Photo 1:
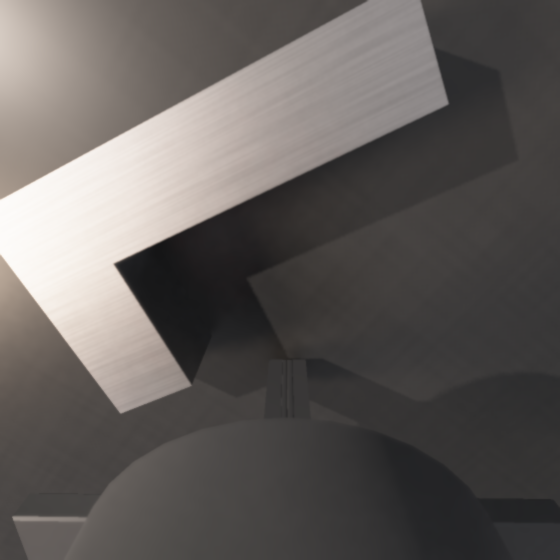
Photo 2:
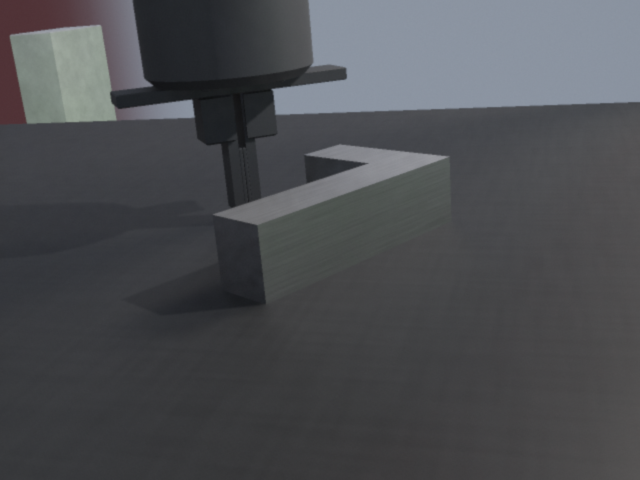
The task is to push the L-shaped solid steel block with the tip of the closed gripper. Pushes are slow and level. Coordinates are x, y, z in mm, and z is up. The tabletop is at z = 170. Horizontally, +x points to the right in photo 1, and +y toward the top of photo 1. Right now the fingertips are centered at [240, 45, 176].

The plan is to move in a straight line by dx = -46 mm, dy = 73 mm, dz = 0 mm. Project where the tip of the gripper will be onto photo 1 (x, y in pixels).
[139, 173]

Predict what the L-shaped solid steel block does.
It slides, and turns clockwise by about 25° (seen from above).

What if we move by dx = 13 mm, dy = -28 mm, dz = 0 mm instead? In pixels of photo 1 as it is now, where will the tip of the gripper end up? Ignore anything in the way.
[318, 436]
